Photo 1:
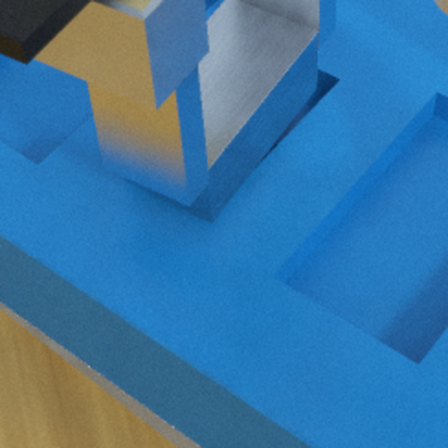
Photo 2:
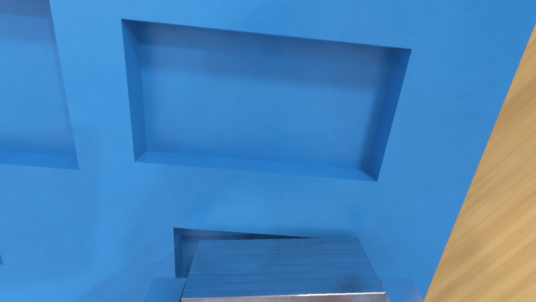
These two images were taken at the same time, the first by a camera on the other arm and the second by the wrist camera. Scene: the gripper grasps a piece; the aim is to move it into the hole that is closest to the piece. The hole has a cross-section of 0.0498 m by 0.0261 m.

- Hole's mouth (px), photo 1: [240, 115]
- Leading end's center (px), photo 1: [222, 133]
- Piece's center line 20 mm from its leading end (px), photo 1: [218, 78]
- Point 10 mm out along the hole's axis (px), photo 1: [239, 88]
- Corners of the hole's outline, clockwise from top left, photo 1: [136, 153], [256, 38], [340, 79], [221, 203]
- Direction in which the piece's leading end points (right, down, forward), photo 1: [0.14, 0.65, 0.75]
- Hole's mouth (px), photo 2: [250, 265]
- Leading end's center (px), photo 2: [278, 270]
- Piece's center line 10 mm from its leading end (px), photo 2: [280, 296]
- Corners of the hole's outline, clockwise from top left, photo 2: [173, 227], [331, 238], [318, 298], [176, 290]
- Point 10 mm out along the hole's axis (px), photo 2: [248, 290]
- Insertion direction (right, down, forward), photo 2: [-0.01, -0.37, 0.93]
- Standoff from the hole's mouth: 2.7 mm
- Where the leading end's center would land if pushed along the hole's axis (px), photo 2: [278, 264]
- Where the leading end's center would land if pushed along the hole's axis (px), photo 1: [222, 140]

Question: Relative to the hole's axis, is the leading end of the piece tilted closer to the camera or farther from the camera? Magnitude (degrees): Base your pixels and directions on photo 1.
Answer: Farther, 1.5 deg

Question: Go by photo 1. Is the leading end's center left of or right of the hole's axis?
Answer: Left

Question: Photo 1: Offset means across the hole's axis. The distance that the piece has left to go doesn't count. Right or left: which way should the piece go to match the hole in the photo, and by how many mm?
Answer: Right, 4.5 mm

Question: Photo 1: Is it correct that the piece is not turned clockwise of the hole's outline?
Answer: Yes

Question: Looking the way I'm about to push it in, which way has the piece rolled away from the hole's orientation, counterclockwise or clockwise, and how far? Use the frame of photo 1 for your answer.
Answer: Counterclockwise, 4.9°.

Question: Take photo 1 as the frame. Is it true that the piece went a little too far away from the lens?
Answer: No

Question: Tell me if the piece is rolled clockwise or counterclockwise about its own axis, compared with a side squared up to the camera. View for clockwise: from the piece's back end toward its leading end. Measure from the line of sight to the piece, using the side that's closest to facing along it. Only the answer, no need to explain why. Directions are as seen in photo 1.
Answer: Clockwise

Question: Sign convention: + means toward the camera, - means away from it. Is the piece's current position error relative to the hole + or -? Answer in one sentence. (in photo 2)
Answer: The error is +.

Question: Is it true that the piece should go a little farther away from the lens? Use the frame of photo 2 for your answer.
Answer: Yes
